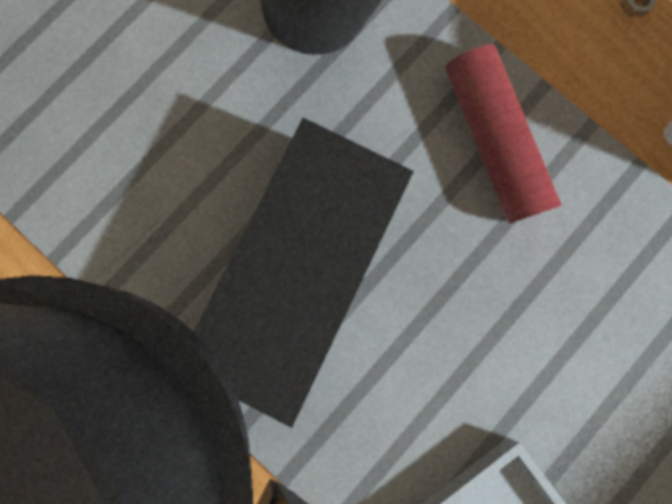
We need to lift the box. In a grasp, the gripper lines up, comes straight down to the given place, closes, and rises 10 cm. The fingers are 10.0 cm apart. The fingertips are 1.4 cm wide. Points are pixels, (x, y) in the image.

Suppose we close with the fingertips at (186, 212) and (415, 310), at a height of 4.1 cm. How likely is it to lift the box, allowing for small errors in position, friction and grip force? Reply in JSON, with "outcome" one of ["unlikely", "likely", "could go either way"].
{"outcome": "unlikely"}
